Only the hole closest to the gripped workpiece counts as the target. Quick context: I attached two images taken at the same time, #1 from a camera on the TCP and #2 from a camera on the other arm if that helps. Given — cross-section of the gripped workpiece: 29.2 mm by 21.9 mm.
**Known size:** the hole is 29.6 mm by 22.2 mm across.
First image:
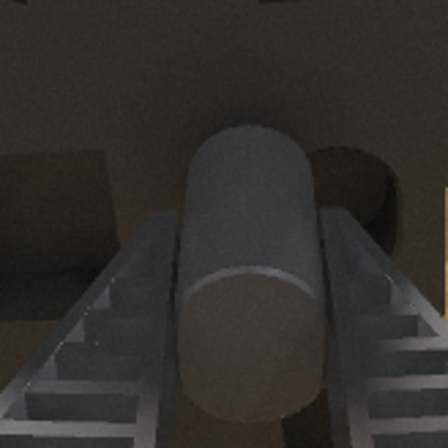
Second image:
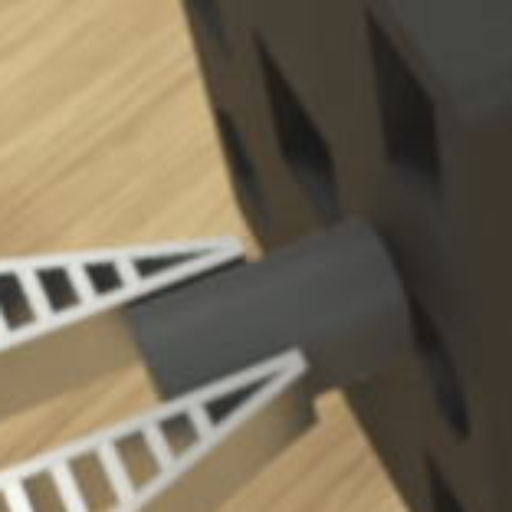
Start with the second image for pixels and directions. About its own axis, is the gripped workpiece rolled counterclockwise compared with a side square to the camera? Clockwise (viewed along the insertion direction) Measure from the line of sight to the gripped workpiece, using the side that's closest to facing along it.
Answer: yes
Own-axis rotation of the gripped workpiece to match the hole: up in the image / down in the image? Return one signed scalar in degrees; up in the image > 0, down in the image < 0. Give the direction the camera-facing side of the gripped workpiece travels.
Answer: 3.9
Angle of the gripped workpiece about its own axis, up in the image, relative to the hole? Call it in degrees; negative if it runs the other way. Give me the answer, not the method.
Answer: -3.9
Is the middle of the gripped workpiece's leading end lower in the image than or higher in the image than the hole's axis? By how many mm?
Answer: higher, 16.9 mm
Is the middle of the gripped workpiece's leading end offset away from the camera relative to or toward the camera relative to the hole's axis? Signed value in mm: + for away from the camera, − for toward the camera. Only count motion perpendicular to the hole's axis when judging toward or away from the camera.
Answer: 2.7
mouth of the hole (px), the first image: (337, 222)
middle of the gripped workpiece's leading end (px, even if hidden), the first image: (250, 196)
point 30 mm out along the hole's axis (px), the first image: (352, 323)
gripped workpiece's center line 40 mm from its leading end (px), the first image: (250, 336)
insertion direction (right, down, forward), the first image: [-0.03, -0.40, 0.92]
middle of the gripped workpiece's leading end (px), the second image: (389, 288)
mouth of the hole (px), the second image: (437, 372)
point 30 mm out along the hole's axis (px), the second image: (279, 441)
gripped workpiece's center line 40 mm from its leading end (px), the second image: (174, 376)
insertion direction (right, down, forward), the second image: [0.89, -0.41, 0.22]
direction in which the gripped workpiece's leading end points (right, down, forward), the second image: [0.89, -0.40, 0.23]
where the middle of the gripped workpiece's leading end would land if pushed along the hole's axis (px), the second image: (396, 284)
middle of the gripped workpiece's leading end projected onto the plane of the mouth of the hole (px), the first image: (250, 192)
